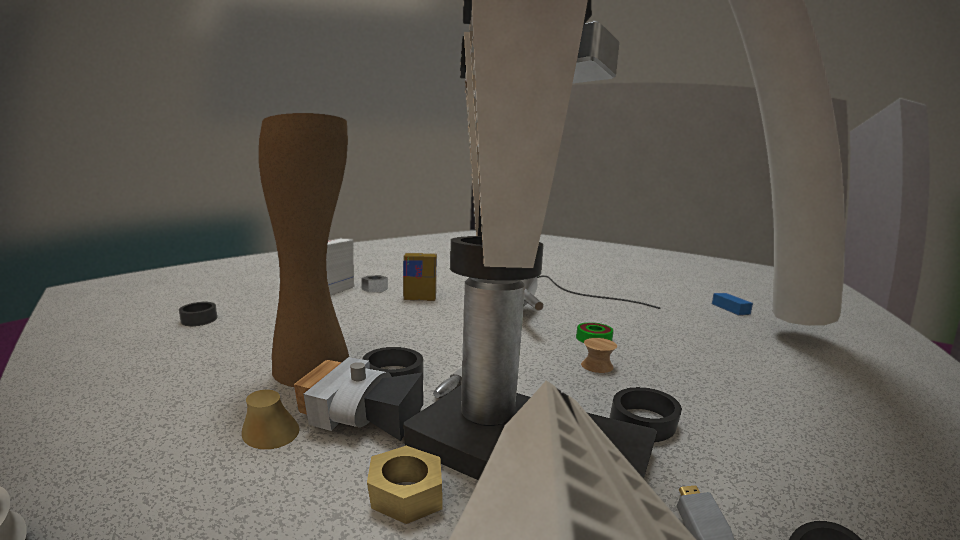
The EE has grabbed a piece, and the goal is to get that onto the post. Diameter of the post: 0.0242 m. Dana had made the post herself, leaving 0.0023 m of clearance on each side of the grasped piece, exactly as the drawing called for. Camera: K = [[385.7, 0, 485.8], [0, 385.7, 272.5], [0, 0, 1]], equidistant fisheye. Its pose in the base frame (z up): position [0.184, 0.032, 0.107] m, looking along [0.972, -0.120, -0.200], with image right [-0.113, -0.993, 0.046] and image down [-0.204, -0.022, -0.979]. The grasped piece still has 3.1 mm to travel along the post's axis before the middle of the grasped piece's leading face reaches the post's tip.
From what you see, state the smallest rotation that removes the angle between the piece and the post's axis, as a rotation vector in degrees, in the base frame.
[0, 0, 0]
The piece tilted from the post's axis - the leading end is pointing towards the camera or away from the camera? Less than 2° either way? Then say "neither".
neither
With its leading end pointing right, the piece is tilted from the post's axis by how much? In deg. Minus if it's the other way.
0
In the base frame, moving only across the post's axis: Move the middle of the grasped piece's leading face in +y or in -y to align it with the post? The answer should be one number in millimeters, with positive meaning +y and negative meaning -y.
0
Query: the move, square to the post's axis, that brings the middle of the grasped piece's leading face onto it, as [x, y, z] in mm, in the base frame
[0.0, 0.0, 0.0]
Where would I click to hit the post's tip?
(495, 278)
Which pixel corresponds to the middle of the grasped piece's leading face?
(495, 270)
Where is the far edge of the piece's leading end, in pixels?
(495, 262)
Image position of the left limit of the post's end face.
(470, 276)
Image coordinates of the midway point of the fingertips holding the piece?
(501, 256)
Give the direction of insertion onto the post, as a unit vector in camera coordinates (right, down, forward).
[-0.05, 0.98, 0.20]
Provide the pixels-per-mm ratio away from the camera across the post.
0.5
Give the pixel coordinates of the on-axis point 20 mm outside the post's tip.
(497, 228)
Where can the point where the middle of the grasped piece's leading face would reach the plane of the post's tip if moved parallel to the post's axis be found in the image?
(495, 278)
